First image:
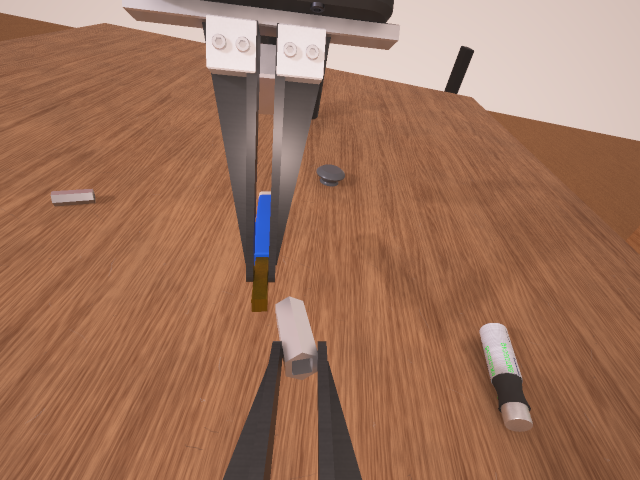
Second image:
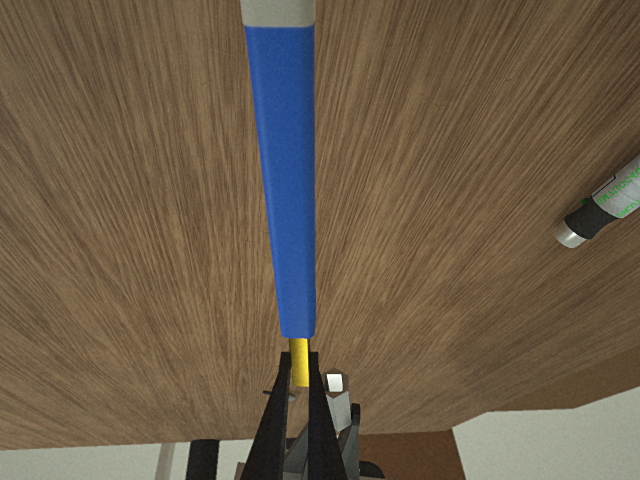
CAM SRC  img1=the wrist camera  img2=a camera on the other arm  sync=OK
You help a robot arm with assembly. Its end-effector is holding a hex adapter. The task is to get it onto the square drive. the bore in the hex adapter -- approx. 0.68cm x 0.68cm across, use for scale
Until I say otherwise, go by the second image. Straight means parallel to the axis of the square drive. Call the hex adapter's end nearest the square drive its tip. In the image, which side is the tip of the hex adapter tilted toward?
Left

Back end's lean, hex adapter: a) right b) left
a

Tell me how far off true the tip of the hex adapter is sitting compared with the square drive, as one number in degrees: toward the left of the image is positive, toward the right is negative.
6°

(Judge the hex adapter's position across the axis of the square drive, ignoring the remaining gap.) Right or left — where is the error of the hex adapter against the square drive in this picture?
Right
